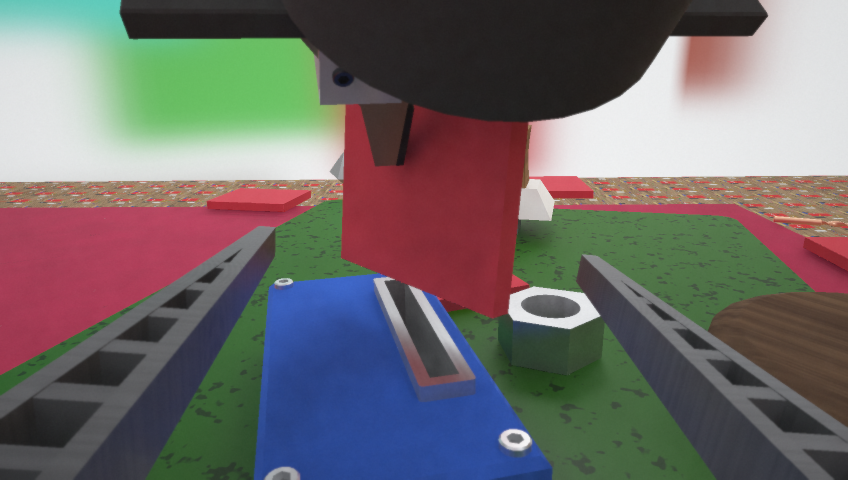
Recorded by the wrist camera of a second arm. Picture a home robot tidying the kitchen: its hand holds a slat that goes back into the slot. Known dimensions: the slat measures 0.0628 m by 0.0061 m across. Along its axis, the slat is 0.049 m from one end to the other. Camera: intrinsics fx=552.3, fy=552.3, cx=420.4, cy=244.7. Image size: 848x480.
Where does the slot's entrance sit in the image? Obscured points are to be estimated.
[414, 318]
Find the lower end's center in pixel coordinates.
[413, 282]
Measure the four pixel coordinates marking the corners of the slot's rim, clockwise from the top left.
[383, 280], [404, 278], [459, 373], [429, 377]
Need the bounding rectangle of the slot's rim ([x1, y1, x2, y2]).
[383, 278, 459, 377]
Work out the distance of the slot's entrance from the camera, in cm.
15.9 cm
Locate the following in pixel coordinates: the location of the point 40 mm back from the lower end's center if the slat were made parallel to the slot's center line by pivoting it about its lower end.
[410, 140]
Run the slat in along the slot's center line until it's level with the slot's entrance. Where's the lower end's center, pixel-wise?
[414, 314]
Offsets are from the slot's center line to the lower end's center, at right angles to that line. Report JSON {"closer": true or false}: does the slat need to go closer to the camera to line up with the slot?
{"closer": true}
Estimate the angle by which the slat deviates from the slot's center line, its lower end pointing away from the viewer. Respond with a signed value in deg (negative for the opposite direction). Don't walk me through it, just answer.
-4
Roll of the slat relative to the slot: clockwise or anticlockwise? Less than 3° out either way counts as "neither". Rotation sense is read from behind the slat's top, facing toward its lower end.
Anticlockwise
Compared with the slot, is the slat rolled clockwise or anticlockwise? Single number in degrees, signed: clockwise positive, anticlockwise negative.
-30
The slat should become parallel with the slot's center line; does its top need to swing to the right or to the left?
Left
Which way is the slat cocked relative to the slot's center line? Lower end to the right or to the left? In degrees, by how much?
Left, 5°
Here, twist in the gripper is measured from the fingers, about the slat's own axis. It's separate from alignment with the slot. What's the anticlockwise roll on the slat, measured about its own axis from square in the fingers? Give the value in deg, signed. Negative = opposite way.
30
